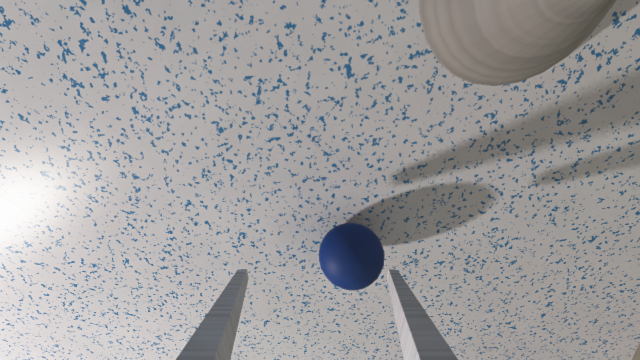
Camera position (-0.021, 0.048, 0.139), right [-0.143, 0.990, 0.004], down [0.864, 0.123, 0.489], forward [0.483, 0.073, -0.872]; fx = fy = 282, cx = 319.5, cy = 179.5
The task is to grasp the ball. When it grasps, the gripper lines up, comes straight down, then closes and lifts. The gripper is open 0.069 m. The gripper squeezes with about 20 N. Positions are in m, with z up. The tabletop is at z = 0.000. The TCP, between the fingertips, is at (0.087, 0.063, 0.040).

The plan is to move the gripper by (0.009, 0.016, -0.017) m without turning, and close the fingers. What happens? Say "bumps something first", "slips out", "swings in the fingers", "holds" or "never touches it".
holds
